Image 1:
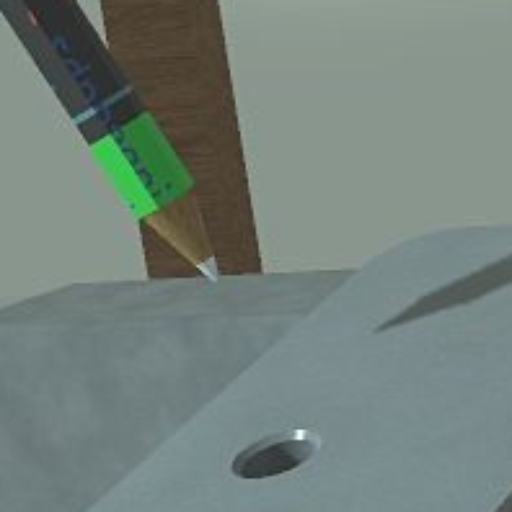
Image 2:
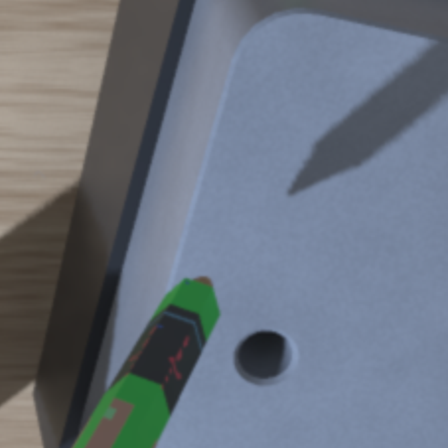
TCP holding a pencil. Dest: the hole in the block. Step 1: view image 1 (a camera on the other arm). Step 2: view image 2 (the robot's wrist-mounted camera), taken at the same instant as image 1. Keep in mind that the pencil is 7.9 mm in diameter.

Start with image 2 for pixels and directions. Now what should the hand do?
Swing the pencil's back end 15° right and 10° farther from the camera, pivoting on its leading end. Move the pencil 5 mm right and 23 mm farther from the camera. Then push it straight in.

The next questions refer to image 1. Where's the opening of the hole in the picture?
(276, 453)

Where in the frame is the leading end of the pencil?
(217, 279)

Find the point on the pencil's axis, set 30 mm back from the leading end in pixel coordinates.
(72, 57)

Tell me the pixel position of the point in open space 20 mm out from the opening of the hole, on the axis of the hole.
(215, 292)

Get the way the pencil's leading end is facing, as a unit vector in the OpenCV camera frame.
[0.50, 0.83, 0.23]

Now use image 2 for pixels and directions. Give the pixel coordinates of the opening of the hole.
(266, 357)

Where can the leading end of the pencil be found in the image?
(207, 277)

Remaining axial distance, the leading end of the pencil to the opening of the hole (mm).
13 mm

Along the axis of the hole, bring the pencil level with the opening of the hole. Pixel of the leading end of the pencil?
(198, 240)

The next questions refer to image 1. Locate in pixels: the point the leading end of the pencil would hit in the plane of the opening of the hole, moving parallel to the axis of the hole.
(252, 375)
